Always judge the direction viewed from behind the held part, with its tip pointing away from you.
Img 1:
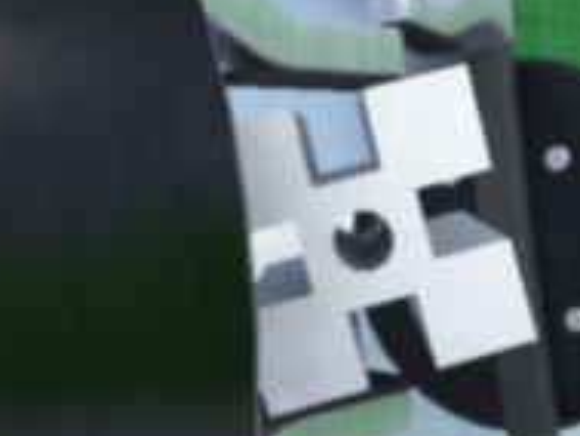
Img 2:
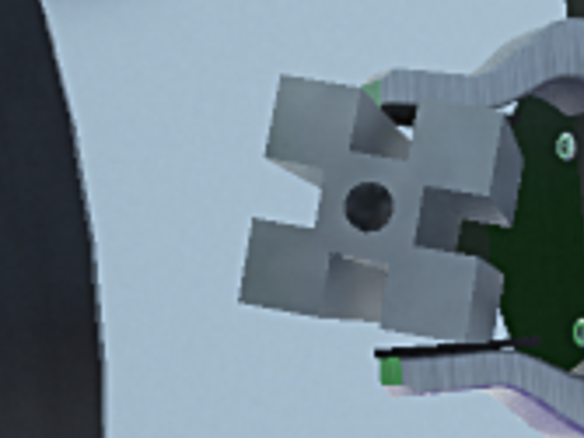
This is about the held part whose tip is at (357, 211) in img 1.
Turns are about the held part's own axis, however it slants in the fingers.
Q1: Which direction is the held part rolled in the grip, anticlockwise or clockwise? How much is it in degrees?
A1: 14° anticlockwise
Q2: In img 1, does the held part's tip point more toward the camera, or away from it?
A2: Away
